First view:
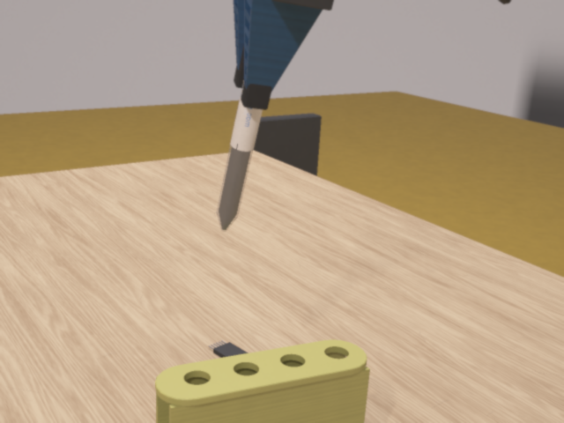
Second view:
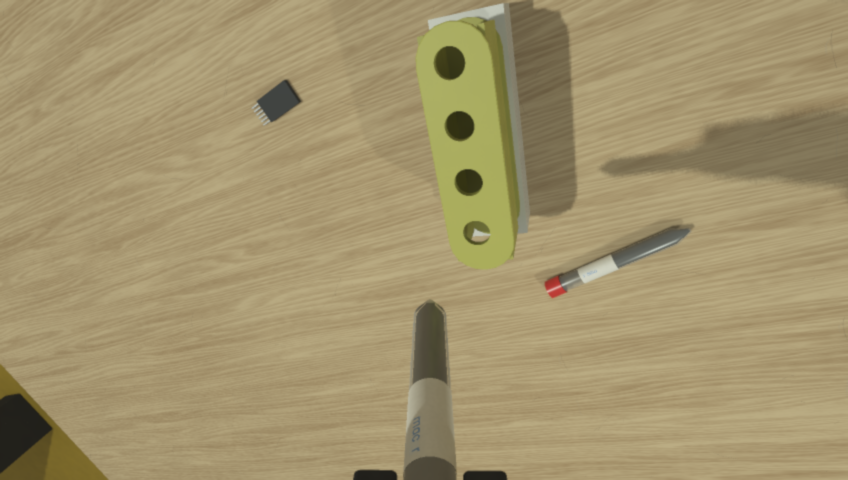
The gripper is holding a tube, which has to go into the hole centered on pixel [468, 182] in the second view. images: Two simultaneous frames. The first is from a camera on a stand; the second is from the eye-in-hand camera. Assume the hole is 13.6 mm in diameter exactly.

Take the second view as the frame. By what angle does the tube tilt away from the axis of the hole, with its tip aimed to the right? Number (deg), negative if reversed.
-11
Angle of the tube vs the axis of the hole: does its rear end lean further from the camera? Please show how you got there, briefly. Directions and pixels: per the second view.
Tip at (429, 302)
50 mm back along its center line: (430, 408)
If it were straight, that would be at (380, 422)
The difference has a component of 26.7 px nearer to the camera
At about 2.76 px/mm, that's 26.7 / 2.76 = 9.7 mm
Its rear end leans asin(9.7 / 50) = 11° that way, so its tip points further from the camera
Answer: No
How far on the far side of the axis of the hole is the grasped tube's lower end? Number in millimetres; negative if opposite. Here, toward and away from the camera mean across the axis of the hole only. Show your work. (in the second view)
The second view: tip at (429, 302), hole at (468, 182)
The first view: tip at (223, 230), hole at (246, 368)
Let g be the gap along the axis, d the offset away from the second view's camera, and s the offset to the right in the second view
s ≈ 5.1 mm
In the second view it looks 41.7 mm out along the axis: 0.38 g + 0.92 d - 0.03 s = 41.7
In the first view it looks 64.7 mm out along the axis: 0.86 g + 0.07 d - 0.51 s = 64.7
Solving: g = 77.1 mm, d = 13.6 mm
Answer: 13.6
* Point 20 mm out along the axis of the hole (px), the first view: (247, 334)
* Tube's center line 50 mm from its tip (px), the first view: (244, 137)
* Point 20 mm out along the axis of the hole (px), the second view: (460, 198)
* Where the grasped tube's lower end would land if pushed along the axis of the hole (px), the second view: (468, 209)
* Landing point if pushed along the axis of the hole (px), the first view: (219, 371)
